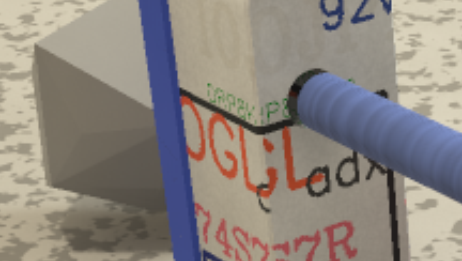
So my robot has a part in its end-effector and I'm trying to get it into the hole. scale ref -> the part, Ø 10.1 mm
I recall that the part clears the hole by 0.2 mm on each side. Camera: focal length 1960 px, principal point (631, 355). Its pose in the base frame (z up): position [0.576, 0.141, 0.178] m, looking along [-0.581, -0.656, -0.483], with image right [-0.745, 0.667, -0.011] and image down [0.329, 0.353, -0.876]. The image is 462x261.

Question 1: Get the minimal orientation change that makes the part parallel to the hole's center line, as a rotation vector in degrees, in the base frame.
[0, 0, 0]
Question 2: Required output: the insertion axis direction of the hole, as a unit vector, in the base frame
[0.00, -1.00, 0.00]
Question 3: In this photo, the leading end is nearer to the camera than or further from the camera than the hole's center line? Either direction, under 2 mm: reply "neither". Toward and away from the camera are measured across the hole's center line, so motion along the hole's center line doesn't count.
neither
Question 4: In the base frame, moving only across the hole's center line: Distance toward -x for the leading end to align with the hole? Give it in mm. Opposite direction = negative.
0.0
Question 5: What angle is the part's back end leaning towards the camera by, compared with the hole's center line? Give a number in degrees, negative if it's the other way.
0
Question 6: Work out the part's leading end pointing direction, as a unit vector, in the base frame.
[0.00, -1.00, 0.00]
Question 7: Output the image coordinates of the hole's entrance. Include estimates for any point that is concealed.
(313, 98)
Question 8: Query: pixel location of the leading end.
(322, 101)
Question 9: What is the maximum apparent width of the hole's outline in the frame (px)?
61 px
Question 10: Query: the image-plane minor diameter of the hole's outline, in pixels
49 px
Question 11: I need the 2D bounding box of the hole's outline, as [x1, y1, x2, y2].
[287, 68, 338, 128]
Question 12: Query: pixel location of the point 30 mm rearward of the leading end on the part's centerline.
(428, 152)
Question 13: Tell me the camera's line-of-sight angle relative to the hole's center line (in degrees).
38 degrees
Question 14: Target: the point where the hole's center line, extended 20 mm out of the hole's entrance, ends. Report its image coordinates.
(381, 131)
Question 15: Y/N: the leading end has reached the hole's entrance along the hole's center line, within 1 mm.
no
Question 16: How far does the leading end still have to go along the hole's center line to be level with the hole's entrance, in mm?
2.8 mm
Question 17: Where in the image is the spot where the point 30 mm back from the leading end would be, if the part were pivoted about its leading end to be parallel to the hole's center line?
(428, 152)
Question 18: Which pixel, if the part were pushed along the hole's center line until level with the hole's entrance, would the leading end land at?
(312, 97)
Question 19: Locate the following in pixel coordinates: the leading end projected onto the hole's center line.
(322, 103)
